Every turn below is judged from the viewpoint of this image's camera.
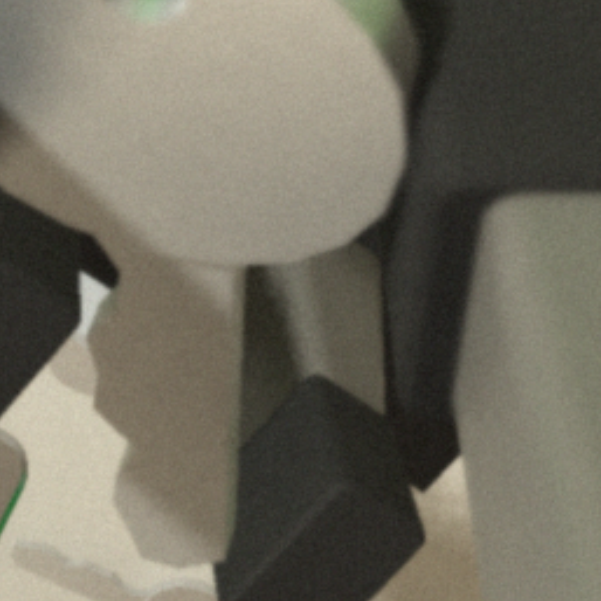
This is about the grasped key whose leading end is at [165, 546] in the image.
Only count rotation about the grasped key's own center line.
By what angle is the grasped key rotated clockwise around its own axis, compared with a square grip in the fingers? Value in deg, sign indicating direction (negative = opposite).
+16.8

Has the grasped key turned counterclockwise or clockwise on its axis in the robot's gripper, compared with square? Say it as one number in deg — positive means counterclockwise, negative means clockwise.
-16.8

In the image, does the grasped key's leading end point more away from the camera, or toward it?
away
